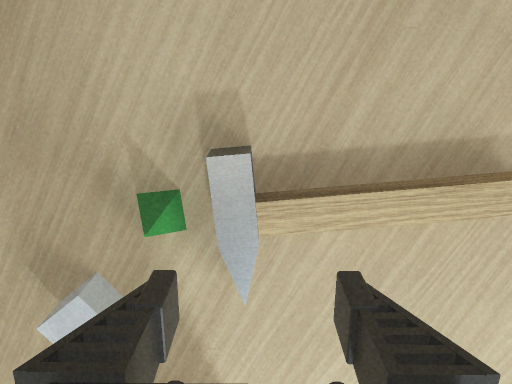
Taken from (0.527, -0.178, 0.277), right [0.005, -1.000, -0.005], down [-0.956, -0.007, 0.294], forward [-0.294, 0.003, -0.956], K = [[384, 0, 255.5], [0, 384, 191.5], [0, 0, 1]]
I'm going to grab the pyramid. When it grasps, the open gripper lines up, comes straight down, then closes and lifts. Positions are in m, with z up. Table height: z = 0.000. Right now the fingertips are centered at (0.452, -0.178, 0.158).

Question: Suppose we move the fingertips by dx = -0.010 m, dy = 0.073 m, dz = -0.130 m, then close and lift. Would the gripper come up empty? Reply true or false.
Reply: true

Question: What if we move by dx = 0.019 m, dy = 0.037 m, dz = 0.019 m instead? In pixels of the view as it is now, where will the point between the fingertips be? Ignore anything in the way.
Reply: (130, 272)

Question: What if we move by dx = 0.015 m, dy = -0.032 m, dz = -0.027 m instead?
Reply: (334, 227)

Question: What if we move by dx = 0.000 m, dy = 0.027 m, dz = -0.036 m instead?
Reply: (196, 250)

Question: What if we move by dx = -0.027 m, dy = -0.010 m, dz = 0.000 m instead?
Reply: (282, 360)
